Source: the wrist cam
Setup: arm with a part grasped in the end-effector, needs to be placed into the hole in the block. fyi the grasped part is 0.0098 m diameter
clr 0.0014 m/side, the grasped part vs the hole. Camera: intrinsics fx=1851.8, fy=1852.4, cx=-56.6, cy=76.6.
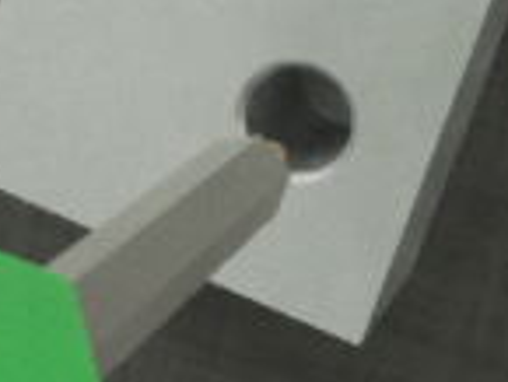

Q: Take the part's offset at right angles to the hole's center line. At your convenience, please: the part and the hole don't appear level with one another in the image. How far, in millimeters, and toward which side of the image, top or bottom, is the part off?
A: Toward the bottom, 1 mm
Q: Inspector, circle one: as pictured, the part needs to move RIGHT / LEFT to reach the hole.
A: Left
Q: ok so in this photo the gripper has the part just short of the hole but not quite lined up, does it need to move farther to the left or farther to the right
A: farther to the left
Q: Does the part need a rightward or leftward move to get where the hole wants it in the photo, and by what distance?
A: Leftward, 1 mm
